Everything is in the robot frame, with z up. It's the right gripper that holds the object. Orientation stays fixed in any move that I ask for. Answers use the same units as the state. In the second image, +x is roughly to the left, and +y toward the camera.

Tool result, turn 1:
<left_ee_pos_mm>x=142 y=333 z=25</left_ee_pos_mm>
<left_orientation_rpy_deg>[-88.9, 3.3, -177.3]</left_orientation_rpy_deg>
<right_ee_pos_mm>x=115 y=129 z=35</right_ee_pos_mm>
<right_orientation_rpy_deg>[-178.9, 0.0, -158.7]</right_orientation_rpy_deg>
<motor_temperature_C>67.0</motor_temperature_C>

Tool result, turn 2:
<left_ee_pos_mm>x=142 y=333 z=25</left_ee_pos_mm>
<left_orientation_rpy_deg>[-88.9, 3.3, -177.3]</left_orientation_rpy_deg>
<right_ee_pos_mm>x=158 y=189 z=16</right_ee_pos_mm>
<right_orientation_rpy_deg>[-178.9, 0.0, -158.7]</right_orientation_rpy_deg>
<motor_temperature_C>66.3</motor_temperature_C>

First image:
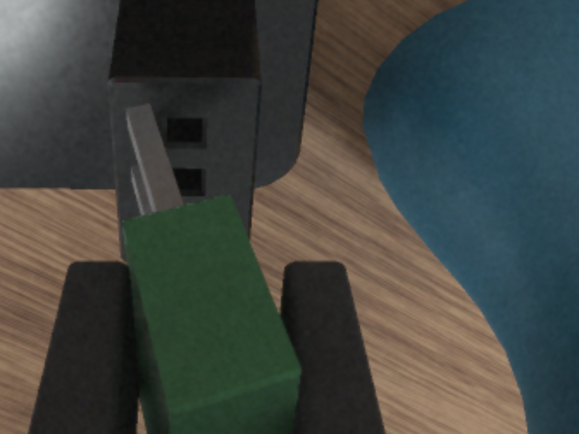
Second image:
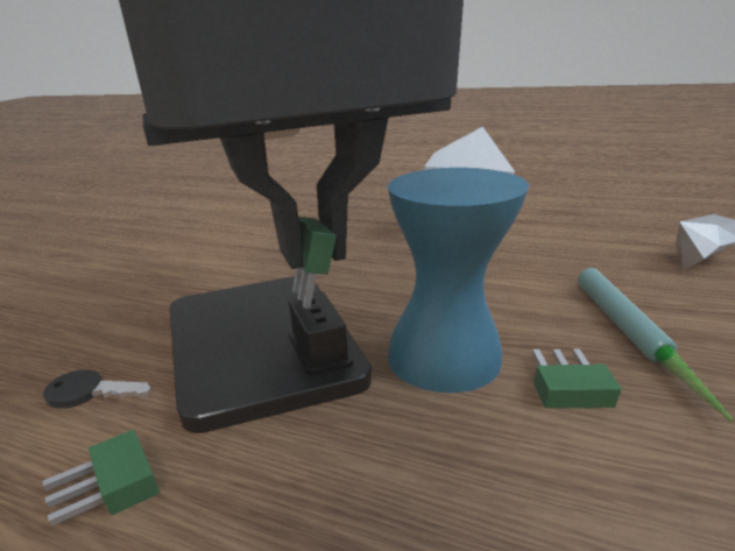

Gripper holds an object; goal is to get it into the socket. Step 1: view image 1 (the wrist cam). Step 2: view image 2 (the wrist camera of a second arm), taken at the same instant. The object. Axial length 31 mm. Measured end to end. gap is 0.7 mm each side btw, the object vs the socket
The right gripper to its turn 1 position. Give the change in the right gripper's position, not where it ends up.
x=-43 y=-60 z=19

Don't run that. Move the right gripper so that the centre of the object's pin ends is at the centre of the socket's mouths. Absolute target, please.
x=152 y=193 z=13
